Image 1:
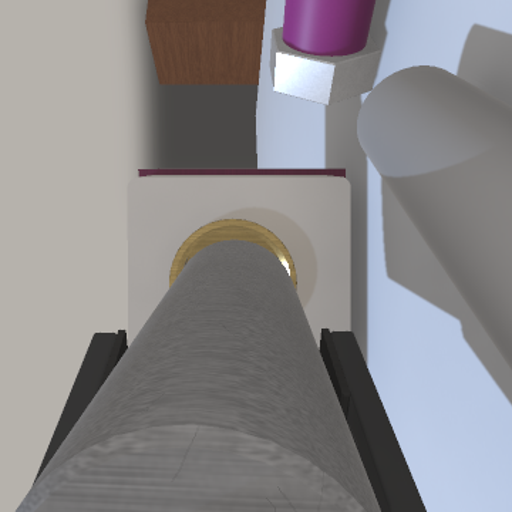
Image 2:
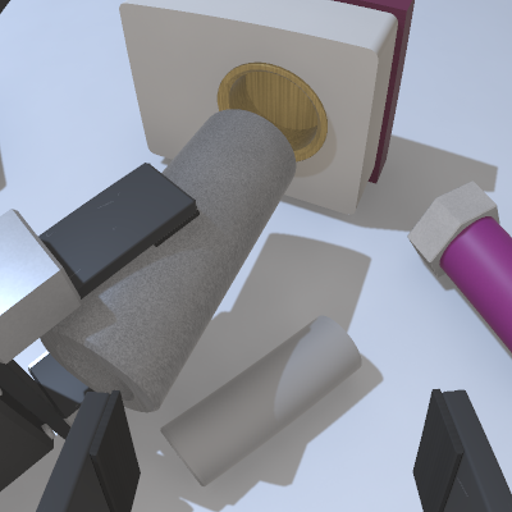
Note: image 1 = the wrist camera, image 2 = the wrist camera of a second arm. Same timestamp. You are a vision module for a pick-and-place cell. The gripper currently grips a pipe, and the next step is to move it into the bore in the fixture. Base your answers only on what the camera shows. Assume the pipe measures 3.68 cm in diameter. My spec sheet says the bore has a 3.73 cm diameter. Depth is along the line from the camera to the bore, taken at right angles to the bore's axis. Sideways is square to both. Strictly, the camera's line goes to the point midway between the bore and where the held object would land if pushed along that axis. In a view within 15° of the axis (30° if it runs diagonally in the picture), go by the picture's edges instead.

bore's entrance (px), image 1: (232,283)
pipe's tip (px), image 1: (234,300)
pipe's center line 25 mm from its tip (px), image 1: (230,332)
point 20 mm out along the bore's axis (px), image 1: (233,302)
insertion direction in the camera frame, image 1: [0.01, -0.02, 1.00]
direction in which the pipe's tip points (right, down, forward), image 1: [0.06, 0.00, 1.00]
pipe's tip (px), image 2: (247,153)
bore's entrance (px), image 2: (269,116)
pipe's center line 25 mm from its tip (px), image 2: (214,199)
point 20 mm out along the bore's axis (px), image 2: (246,148)
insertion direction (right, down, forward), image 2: [0.40, -0.68, 0.61]
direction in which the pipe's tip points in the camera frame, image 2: [0.38, -0.66, 0.65]
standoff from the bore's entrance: 21.9 mm
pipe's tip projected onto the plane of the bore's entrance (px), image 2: (272,118)
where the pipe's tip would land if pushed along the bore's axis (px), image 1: (234,280)
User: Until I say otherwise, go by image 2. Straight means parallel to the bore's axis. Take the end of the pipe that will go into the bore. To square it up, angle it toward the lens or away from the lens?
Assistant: Toward the lens
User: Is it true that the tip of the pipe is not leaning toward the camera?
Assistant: Yes
